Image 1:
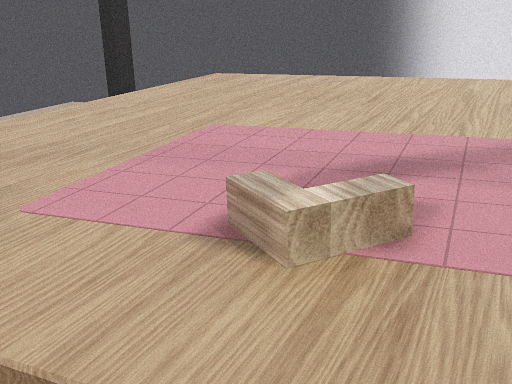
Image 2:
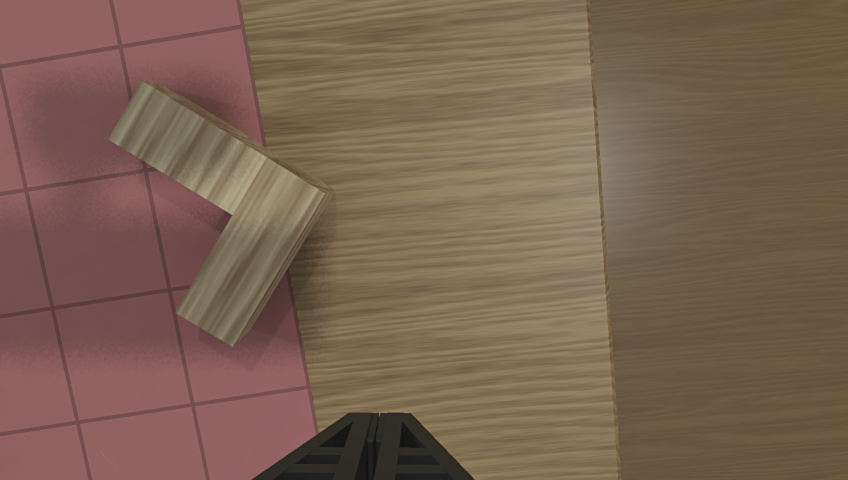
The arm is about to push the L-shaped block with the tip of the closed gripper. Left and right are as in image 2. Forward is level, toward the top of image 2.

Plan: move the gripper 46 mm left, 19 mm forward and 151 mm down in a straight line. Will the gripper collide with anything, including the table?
Yes
